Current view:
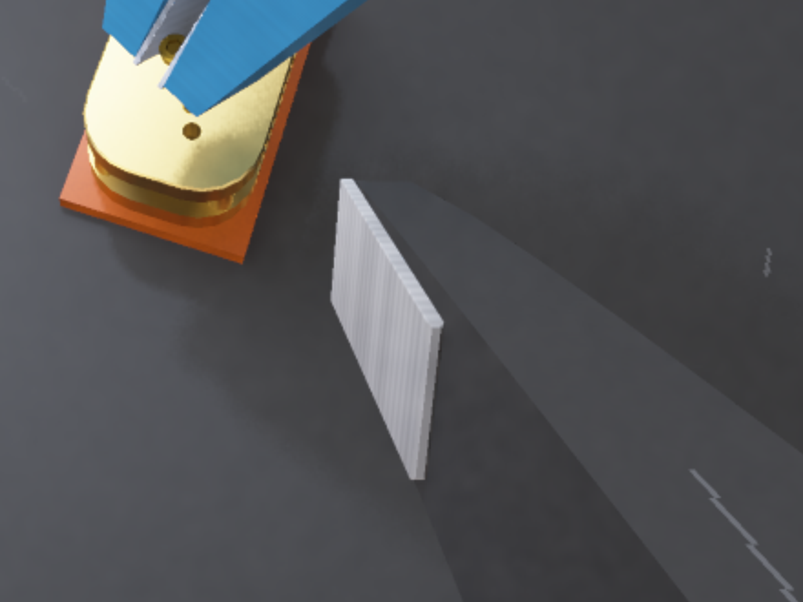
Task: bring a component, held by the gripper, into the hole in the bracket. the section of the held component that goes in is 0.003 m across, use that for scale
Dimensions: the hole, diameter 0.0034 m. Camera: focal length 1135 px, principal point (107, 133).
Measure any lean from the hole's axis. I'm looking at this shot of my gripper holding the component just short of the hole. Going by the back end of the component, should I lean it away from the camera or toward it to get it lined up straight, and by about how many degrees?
Away from the camera, 2.7°
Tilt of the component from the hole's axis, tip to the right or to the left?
right
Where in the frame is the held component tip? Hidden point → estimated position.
(191, 106)
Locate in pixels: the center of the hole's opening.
(191, 131)
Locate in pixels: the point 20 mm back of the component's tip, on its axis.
(177, 59)
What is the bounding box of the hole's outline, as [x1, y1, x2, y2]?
[182, 122, 201, 140]
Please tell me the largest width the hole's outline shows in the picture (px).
19 px
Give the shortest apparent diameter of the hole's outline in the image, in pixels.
18 px
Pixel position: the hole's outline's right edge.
(201, 132)
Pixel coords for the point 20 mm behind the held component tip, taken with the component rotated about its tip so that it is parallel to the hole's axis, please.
(195, 54)
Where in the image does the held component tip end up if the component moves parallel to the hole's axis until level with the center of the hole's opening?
(189, 130)
